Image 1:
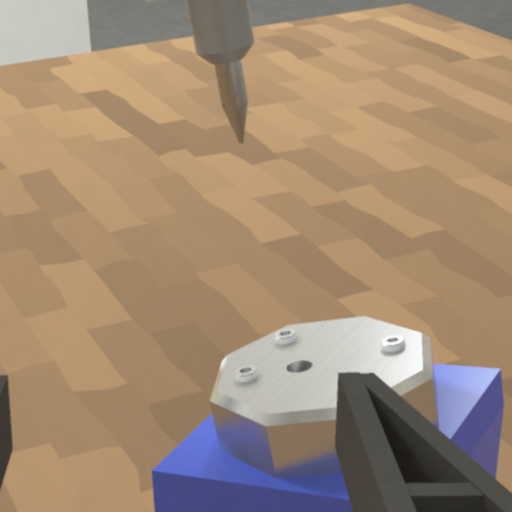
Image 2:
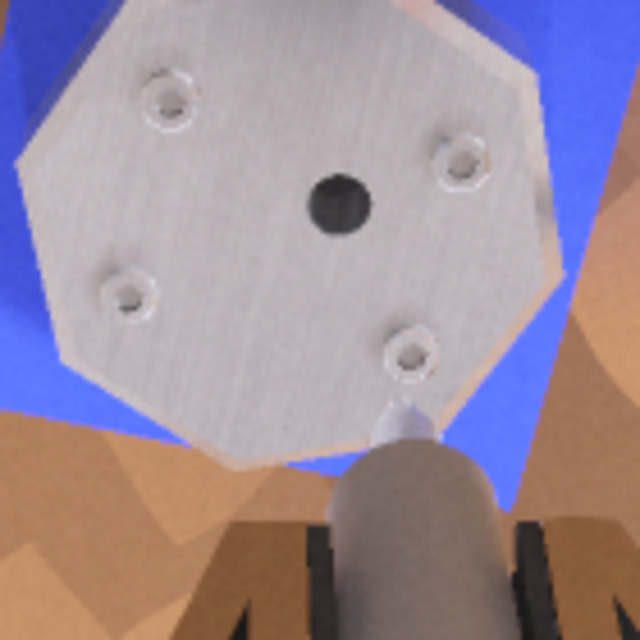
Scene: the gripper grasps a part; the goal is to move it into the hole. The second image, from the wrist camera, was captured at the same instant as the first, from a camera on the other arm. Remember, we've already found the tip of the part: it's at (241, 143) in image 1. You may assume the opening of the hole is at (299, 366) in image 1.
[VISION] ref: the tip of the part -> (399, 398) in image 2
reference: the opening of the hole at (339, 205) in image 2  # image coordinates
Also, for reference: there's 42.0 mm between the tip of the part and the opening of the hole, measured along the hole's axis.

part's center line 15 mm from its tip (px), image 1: (225, 50)
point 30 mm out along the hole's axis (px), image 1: (271, 207)
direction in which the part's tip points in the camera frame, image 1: [0.18, 0.91, 0.37]
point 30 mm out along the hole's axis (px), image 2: (351, 354)
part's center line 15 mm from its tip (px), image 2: (412, 512)
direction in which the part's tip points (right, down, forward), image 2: [-0.01, -0.46, 0.89]
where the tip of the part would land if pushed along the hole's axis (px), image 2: (373, 181)
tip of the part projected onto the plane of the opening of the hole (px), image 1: (283, 371)

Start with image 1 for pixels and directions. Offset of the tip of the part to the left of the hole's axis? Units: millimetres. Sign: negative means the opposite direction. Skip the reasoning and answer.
3.0

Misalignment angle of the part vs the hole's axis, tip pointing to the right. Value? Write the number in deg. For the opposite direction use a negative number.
-1

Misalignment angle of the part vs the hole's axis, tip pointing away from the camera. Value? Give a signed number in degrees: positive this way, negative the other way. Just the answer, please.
-2

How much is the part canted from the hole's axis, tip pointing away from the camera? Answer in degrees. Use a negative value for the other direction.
-2

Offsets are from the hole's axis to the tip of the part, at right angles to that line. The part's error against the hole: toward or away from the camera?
Toward

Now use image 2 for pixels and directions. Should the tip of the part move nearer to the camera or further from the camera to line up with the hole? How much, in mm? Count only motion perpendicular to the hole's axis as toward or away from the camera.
1.6 mm further
